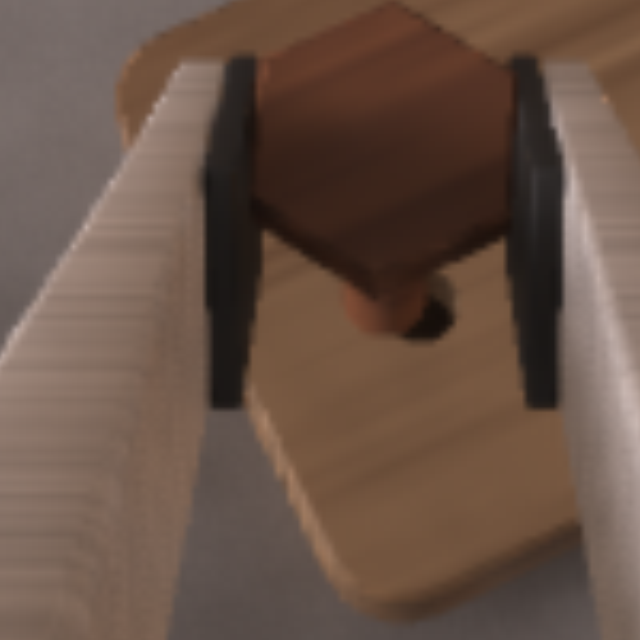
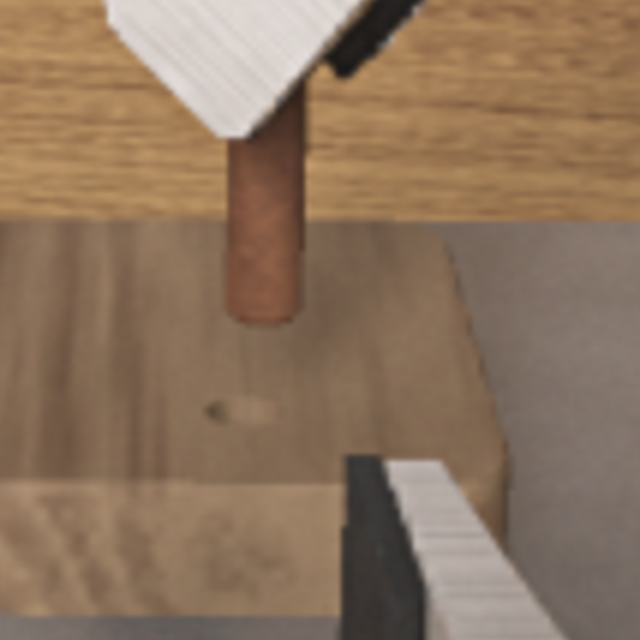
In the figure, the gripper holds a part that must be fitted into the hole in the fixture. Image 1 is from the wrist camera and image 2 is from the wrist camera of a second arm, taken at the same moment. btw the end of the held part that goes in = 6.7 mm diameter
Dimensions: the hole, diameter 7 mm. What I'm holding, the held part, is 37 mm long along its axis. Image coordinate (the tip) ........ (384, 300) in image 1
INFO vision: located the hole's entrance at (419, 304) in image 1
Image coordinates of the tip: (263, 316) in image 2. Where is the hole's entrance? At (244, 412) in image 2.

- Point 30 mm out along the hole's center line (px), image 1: (425, 185)
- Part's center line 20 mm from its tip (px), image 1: (384, 219)
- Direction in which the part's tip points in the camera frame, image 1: [0.00, 0.34, 0.94]
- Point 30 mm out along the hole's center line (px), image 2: (251, 85)
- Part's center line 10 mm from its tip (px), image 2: (265, 205)
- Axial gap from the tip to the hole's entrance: 10.6 mm
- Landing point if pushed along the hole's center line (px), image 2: (260, 429)
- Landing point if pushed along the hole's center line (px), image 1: (384, 336)
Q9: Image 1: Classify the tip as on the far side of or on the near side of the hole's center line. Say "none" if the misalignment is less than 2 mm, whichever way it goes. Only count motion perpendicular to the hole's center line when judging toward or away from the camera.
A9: Near side
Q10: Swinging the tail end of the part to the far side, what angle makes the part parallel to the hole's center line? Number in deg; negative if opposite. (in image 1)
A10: 0
